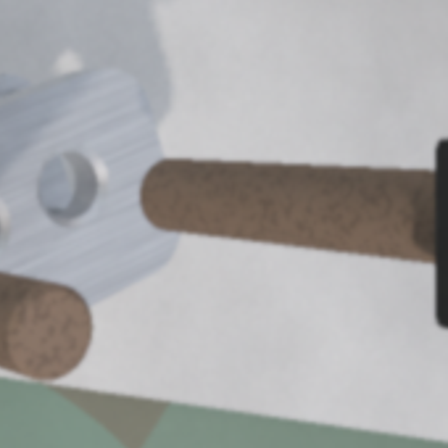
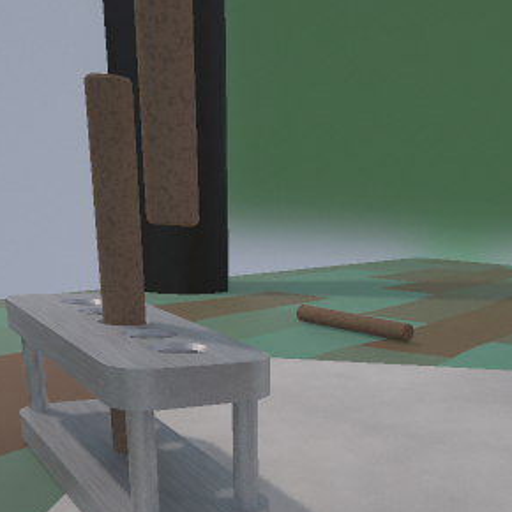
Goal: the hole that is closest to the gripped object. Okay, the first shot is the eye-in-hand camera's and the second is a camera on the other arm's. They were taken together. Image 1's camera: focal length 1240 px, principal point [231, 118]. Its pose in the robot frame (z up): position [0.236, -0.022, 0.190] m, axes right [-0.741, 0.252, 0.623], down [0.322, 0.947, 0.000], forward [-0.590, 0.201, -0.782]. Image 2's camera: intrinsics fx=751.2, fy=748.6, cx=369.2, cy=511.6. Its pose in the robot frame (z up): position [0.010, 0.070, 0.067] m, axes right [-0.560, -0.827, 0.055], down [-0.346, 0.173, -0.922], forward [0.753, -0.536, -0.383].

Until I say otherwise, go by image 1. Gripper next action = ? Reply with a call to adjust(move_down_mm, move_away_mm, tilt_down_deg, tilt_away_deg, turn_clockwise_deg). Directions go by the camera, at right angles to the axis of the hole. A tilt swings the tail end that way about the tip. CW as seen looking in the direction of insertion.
adjust(-0.1, -0.1, 0, 0, 0)
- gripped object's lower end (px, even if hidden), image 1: [166, 194]
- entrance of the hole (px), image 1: [73, 185]
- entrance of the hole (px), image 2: [179, 348]
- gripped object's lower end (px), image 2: [173, 224]
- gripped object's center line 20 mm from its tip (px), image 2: [167, 100]
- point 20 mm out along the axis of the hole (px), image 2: [174, 239]
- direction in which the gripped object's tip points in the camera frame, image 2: [-0.05, 0.92, 0.39]
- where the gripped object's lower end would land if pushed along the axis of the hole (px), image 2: [178, 348]
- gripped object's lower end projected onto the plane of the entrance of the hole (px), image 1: [74, 186]
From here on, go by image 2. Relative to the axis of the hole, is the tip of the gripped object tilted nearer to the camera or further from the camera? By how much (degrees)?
further, 0.1 degrees
